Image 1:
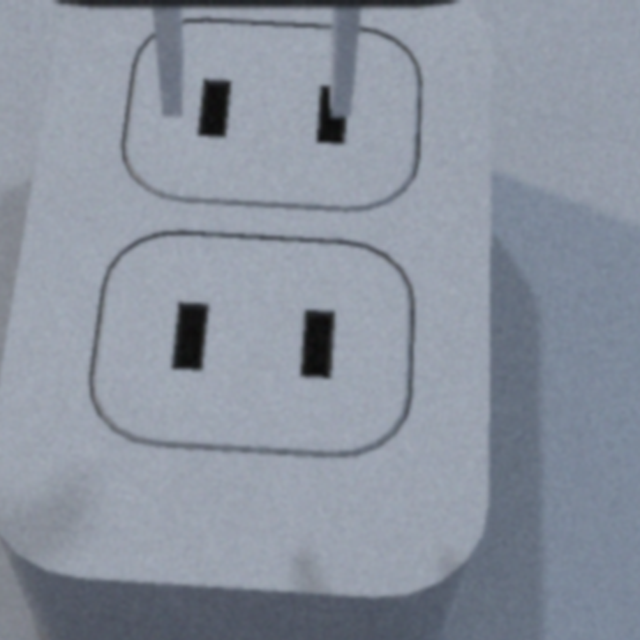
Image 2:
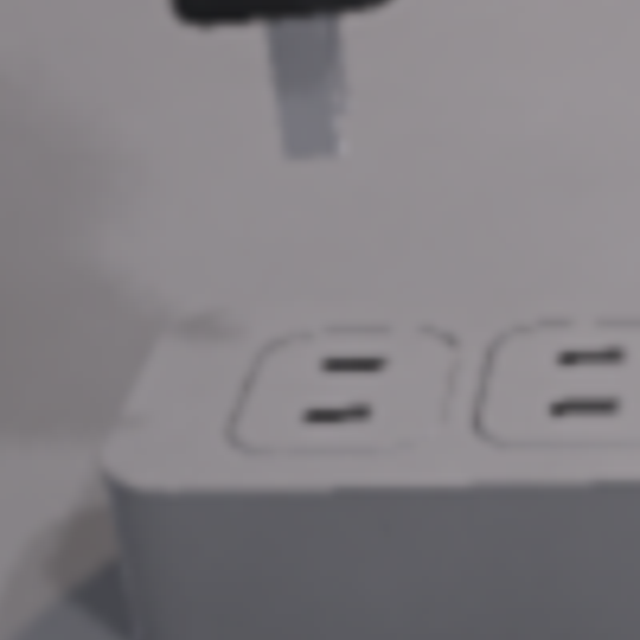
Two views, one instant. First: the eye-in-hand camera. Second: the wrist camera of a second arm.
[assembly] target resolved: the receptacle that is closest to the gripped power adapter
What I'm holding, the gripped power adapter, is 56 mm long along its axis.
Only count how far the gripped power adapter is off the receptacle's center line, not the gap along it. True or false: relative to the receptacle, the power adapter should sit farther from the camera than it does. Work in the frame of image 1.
False

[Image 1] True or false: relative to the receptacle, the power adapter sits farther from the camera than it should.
True

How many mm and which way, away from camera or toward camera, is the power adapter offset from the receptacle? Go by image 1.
0.8 mm away from the camera.

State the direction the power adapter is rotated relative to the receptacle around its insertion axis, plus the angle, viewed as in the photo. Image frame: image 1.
counterclockwise, 4°

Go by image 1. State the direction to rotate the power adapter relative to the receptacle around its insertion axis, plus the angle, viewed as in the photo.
clockwise, 4°
